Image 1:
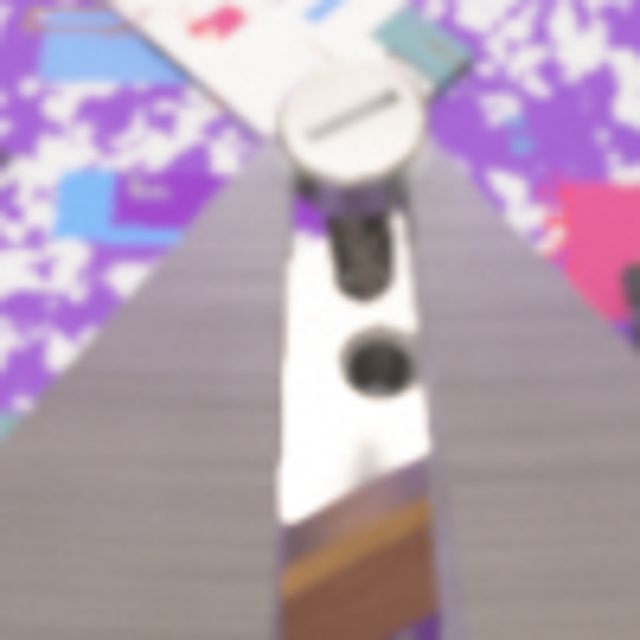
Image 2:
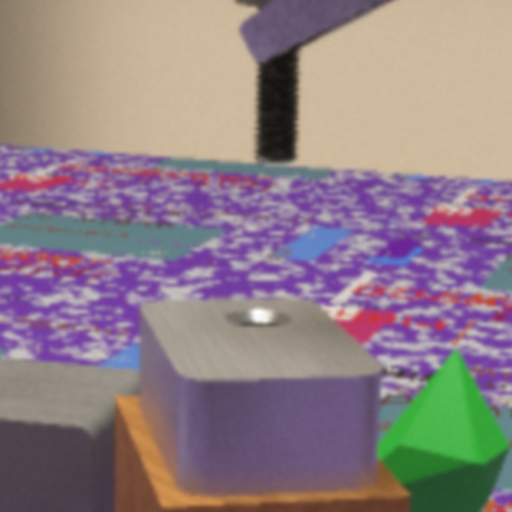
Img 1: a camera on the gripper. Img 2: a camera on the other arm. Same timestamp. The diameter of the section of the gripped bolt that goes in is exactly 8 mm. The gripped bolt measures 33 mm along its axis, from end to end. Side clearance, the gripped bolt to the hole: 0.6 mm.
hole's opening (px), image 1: [380, 362]
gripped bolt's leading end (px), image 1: [363, 278]
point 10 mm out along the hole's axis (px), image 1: [382, 329]
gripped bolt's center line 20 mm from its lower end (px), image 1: [357, 188]
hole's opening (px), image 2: [257, 318]
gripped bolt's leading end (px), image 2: [275, 159]
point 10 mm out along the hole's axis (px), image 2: [259, 265]
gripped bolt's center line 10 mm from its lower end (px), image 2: [277, 102]
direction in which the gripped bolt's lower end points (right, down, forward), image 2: [0.00, 0.91, 0.42]
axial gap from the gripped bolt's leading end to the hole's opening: 30 mm
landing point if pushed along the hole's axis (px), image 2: [270, 323]
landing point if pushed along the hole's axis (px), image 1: [357, 384]
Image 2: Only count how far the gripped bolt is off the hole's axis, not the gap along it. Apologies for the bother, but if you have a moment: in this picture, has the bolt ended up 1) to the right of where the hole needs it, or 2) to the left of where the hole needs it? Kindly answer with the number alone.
1
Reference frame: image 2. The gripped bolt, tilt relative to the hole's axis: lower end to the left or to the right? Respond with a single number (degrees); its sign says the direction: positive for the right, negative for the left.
1
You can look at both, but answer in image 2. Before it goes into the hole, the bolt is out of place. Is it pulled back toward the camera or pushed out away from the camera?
Pulled back
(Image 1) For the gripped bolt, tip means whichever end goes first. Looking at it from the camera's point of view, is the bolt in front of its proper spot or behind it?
front
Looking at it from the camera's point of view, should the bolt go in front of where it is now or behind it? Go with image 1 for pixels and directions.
behind
